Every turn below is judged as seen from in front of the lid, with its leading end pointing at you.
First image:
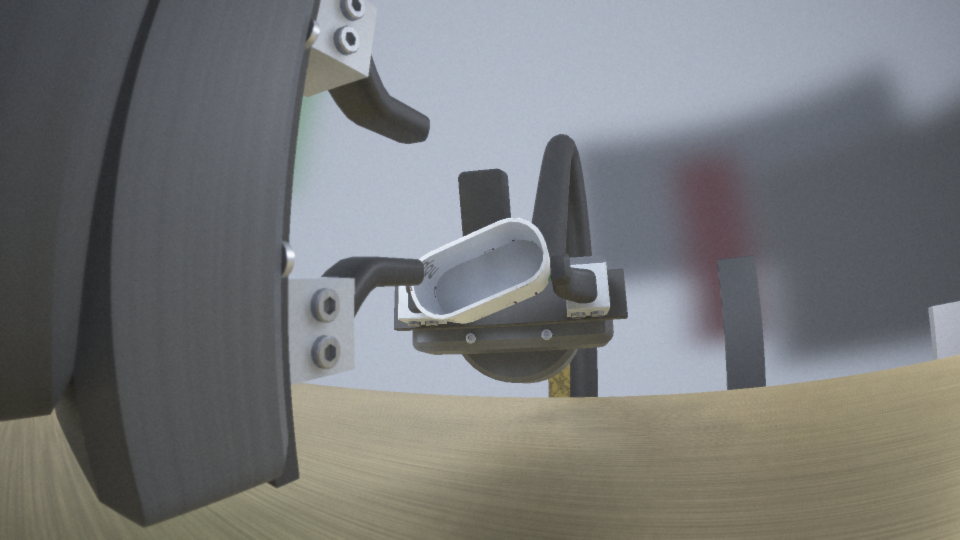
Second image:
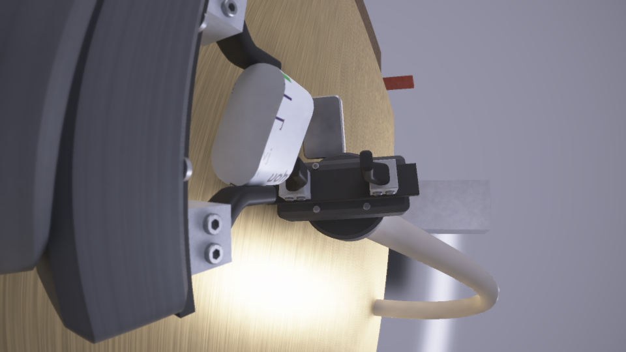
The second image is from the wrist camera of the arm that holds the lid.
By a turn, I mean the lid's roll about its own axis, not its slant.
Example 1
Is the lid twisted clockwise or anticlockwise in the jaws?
Anticlockwise
